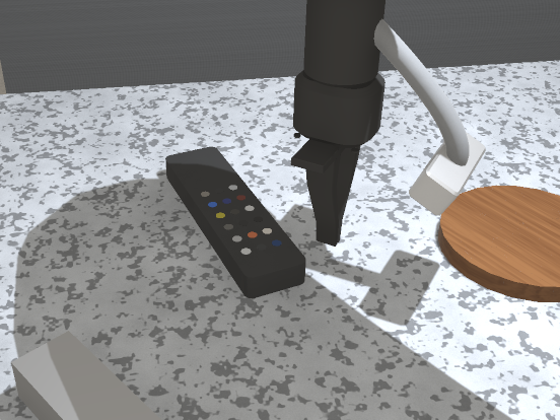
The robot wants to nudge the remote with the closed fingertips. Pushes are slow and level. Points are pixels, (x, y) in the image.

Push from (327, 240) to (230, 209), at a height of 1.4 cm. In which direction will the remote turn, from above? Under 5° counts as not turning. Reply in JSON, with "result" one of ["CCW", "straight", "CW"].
{"result": "CW"}
